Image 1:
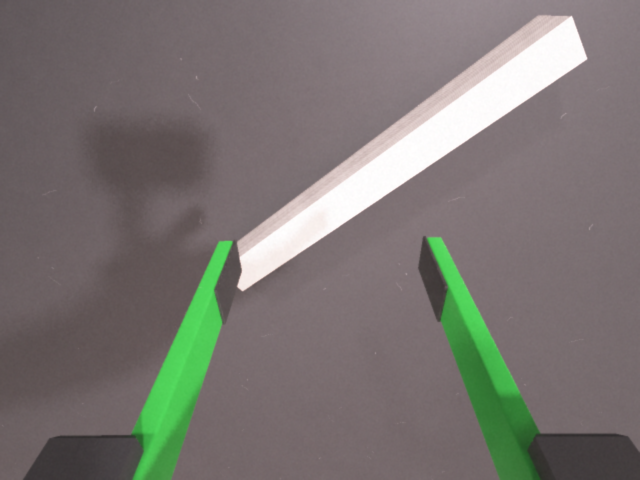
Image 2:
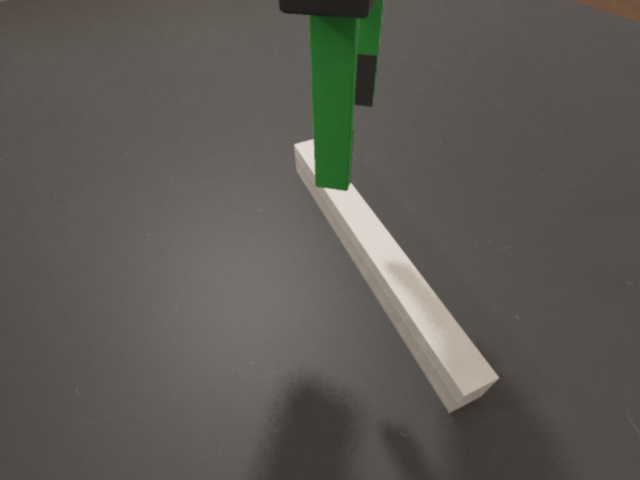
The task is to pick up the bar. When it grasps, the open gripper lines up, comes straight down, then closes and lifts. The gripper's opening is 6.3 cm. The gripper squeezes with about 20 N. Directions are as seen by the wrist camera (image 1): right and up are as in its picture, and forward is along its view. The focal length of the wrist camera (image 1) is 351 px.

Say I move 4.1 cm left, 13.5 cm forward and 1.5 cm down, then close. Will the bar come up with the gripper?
No

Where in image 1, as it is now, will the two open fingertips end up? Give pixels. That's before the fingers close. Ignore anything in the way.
(225, 267) and (310, 266)

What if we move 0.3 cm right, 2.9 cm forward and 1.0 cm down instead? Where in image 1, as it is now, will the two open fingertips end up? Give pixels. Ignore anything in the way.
(260, 276) and (407, 274)

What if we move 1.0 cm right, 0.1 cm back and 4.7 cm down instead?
(266, 390) and (449, 389)

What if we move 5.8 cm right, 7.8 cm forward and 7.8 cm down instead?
(372, 385) and (483, 384)

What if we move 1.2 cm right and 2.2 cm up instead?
(272, 191) and (454, 187)
